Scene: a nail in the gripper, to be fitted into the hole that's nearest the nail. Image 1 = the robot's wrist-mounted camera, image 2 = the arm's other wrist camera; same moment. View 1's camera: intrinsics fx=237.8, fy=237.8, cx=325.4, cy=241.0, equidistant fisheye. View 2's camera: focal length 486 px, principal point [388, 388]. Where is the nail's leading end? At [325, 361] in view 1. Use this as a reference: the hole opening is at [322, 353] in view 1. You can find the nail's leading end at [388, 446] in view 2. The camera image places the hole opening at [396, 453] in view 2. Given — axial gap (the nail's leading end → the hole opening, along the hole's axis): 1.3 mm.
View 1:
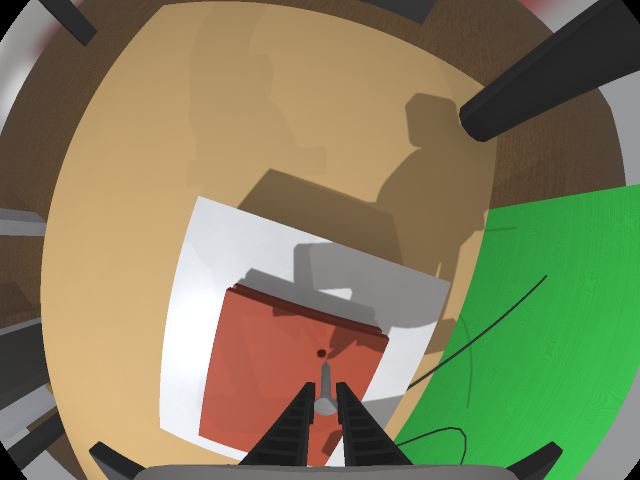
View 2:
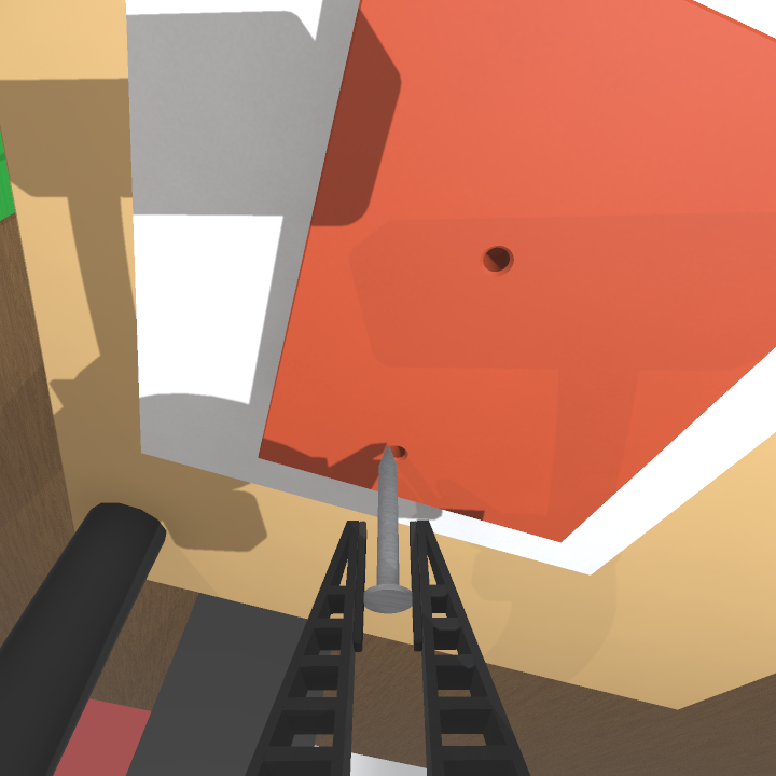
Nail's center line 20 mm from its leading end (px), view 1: [325, 381]
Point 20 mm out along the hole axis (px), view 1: [325, 372]
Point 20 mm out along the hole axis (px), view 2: [388, 521]
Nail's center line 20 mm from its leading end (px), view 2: [388, 515]
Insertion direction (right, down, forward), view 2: [0.10, -0.65, 0.75]
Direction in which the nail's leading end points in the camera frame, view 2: [0.00, -0.65, 0.76]
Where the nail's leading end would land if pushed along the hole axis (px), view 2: [388, 442]
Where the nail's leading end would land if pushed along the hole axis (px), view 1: [325, 360]
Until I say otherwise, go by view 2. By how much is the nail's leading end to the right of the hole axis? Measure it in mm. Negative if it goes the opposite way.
-2.2
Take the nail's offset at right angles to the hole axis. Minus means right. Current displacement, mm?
2.2 mm
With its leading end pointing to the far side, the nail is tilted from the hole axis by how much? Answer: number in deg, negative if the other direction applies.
1
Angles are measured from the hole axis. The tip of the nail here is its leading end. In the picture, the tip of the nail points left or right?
left
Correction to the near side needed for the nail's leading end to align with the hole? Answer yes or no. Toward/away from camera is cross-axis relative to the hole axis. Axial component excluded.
No
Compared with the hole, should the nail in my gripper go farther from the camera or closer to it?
It should go farther from the camera.
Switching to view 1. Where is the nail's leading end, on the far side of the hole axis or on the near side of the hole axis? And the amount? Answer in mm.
Far side, 4.3 mm
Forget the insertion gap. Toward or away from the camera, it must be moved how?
Toward the camera
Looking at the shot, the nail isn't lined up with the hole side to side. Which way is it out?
Right
